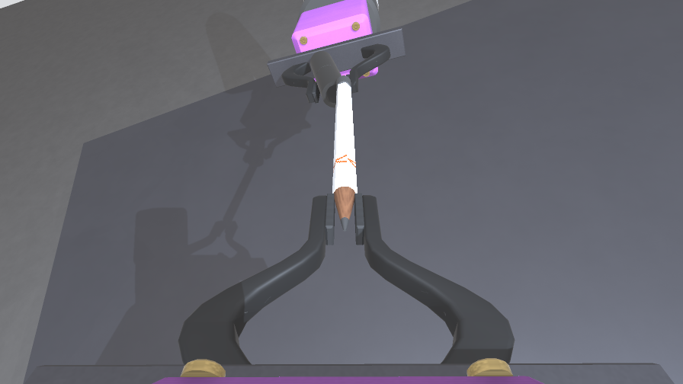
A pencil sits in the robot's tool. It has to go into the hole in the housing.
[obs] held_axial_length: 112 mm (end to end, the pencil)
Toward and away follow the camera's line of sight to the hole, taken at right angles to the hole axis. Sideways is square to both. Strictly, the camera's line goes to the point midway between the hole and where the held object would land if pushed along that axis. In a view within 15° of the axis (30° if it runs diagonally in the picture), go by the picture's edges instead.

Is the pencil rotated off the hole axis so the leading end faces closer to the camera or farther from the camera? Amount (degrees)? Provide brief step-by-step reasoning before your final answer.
If it were straight, the pencil would be seen about 23° from end-on
It's seen about 17° from end-on
Its tail end leans 23 - 17 = 6° closer to the camera, so its leading end points farther from the camera
So: farther, 6°

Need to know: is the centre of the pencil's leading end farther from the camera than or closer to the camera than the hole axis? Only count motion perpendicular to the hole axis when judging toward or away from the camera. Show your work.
Leading end at (343, 82), hole at (335, 94)
Gap along the axis ≈ 0.6 mm
Pushed straight in, it lands at (343, 81)
Its miss has a component of 7.9 px closer to the camera
Scale that way ≈ 1.88 px/mm
Offset = 7.9 / 1.88 = 4.2 mm
So: closer
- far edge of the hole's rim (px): (339, 102)
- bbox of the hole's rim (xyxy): [326, 85, 344, 103]
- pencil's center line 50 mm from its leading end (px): (343, 123)
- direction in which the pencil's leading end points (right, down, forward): [0.00, -0.57, 0.82]
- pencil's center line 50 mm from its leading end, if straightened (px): (367, 127)
